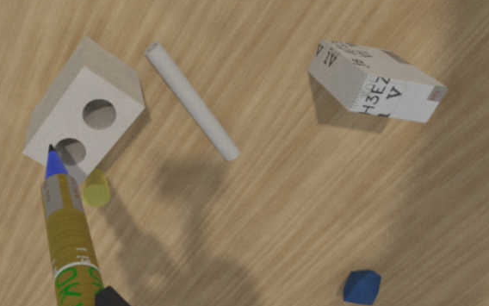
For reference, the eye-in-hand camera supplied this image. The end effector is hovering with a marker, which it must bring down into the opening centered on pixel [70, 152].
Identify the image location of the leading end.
[50, 145]
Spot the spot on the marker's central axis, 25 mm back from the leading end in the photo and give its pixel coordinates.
[55, 170]
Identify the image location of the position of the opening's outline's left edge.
[53, 150]
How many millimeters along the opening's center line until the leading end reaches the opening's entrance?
9.5 mm
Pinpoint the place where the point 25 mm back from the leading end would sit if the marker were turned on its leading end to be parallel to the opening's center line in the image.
[47, 170]
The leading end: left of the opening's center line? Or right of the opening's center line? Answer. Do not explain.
left
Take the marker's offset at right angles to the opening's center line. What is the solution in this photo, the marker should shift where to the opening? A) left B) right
B
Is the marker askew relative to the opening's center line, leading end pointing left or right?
left
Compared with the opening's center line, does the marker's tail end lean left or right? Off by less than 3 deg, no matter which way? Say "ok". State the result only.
right
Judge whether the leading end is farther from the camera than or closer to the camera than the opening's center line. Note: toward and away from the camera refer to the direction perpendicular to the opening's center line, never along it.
closer
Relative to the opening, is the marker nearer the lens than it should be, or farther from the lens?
Nearer
